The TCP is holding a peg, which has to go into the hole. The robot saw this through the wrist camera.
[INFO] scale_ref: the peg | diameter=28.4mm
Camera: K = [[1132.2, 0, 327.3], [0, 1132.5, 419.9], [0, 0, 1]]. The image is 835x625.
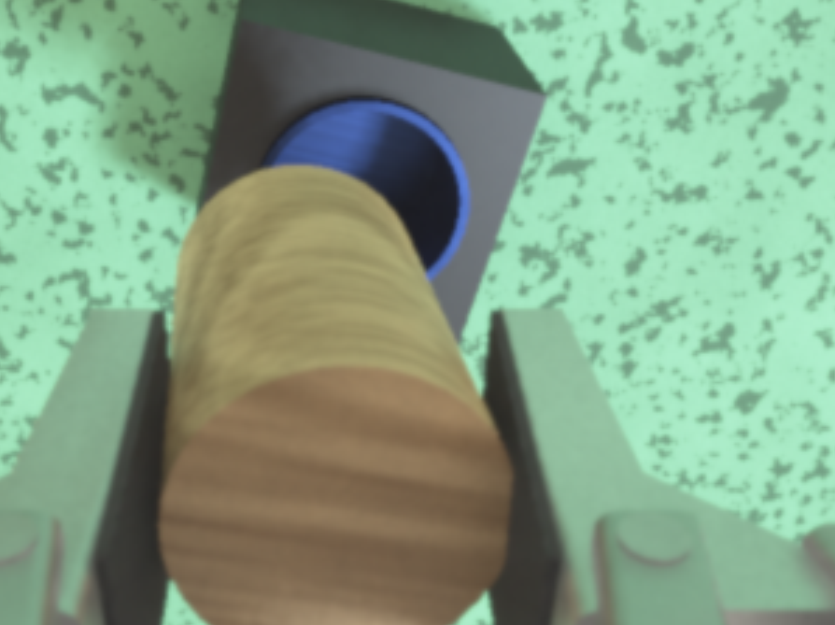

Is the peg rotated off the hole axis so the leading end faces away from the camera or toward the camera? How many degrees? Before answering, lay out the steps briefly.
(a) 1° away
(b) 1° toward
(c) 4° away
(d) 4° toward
If it were straight, the peg would be seen about 26° from end-on
It's seen about 22° from end-on
Its back end leans 26 - 22 = 4° toward the camera, so its leading end points away from the camera
So: c
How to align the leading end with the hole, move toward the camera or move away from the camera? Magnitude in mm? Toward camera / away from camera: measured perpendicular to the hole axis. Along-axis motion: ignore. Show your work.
Leading end at [296, 283], hole at [361, 209]
Gap along the axis ≈ 31.7 mm
Pushed straight in, it lands at [291, 186]
Its miss has a component of 31.4 px toward the camera
Scale that way ≈ 6.64 px/mm
Offset = 31.4 / 6.64 = 4.7 mm
So: away, 4.7 mm
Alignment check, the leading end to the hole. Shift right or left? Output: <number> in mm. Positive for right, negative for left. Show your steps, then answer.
Leading end at [296, 283], hole at [361, 209]
Gap along the axis ≈ 31.7 mm
Pushed straight in, it lands at [291, 186]
Its miss has a component of 66.8 px left
Scale that way ≈ 7.0 px/mm
Offset = 66.8 / 7.0 = 9.5 mm
So: 9.5
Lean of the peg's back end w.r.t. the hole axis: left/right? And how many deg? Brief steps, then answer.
Leading end at [296, 283]
50 mm back along its center line: [339, 518]
If it were straight, that would be at [309, 551]
The difference has a component of 34.2 px right
At about 12.44 px/mm, that's 34.2 / 12.44 = 2.7 mm
Its back end leans asin(2.7 / 50) = 3° that way, so its leading end points left
So: right, 3°
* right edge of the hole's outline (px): [460, 197]
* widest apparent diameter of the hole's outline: 198 px
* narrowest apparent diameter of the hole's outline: 185 px
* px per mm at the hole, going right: 7.0
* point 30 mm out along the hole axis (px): [378, 302]
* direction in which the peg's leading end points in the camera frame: [-0.09, -0.48, 0.87]
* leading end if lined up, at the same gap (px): [380, 309]
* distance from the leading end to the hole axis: 10.6 mm
